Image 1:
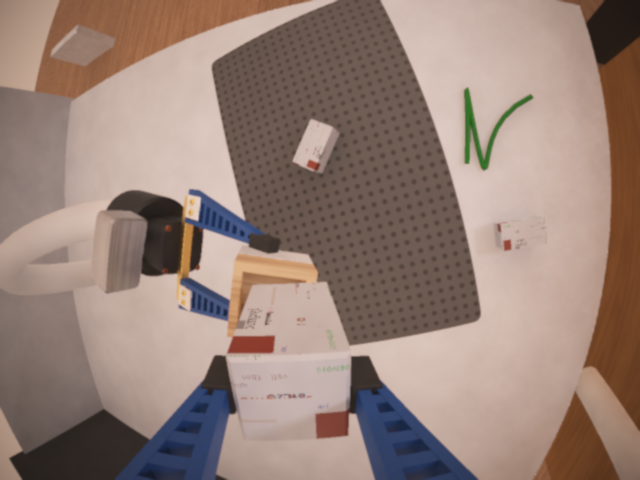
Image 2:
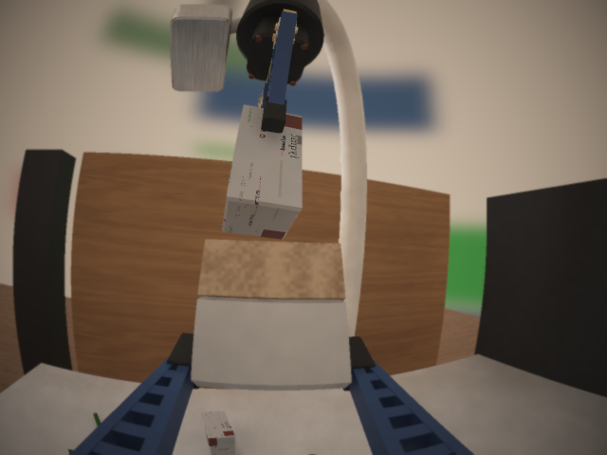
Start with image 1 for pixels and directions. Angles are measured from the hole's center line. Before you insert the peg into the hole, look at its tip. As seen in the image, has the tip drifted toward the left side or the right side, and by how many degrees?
The right side, 4 degrees
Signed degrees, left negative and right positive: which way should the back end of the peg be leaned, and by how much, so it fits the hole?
+4°
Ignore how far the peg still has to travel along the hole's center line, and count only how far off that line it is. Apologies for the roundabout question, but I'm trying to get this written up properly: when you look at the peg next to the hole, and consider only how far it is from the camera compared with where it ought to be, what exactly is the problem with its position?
It's too close to the camera
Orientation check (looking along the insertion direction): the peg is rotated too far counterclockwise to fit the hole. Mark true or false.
True
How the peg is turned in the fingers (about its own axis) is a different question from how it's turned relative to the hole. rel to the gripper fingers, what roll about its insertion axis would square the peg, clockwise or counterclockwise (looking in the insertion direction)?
clockwise
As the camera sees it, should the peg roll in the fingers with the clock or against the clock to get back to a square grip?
with the clock
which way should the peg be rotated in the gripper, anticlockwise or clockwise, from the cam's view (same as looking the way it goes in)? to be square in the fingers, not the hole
clockwise
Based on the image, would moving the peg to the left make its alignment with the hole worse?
No
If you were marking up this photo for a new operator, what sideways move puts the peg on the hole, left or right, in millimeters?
Left, 9.3 mm
